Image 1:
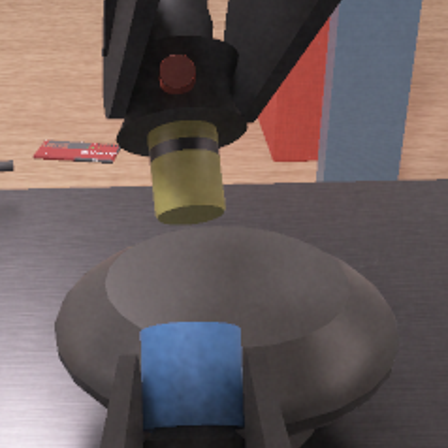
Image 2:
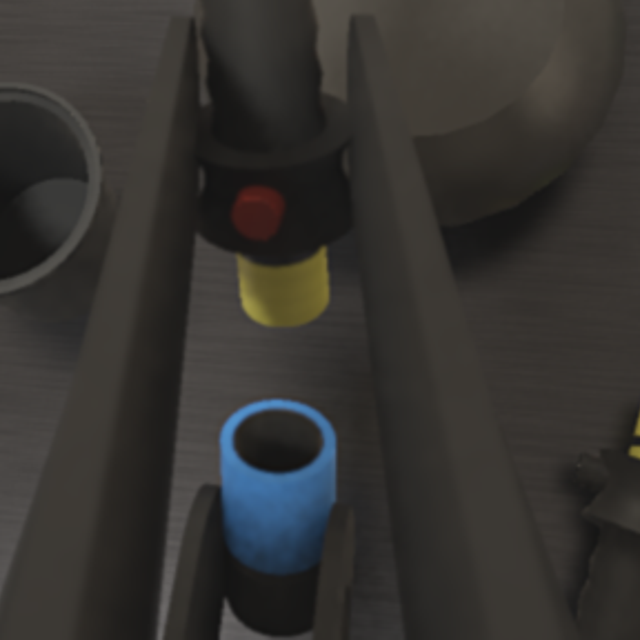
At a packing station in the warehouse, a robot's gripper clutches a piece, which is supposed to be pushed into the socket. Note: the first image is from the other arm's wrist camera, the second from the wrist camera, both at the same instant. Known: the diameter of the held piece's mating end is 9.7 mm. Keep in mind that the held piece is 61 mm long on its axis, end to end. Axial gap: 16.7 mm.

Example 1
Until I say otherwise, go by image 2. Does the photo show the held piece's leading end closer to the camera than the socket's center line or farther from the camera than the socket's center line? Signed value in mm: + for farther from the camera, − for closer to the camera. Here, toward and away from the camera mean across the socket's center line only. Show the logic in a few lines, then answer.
Image 2: tip at (285, 301), socket at (277, 439)
Image 1: tip at (190, 215), socket at (190, 331)
Let g be the gap along the axis, d the offset away from image 2's camera, and s the offset to the right in image 2
s ≈ 1.1 mm
In image 2 it looks 14.3 mm out along the axis: 0.75 g + 0.66 d = 14.3
In image 1 it looks 16.0 mm out along the axis: 0.98 g - 0.18 d - 0.03 s = 16.0
Solving: g = 16.8 mm, d = 2.5 mm
Final answer: 2.5
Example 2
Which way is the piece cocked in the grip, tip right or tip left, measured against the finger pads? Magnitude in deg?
4° right
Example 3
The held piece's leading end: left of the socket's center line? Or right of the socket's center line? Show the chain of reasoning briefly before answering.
Tip at (285, 301), socket at (277, 439)
Gap along the axis ≈ 16.7 mm
Pushed straight in, it lands at (286, 423)
Its miss has a component of 9.3 px right
Scale that way ≈ 8.67 px/mm
Offset = 9.3 / 8.67 = 1.1 mm
Final answer: Right
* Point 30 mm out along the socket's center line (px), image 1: (183, 116)
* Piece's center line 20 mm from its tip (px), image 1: (176, 79)
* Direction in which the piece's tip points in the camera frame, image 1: [0.10, 0.98, -0.18]
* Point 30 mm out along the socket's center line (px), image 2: (274, 209)
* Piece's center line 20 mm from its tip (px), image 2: (270, 141)
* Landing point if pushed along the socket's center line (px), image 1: (194, 334)
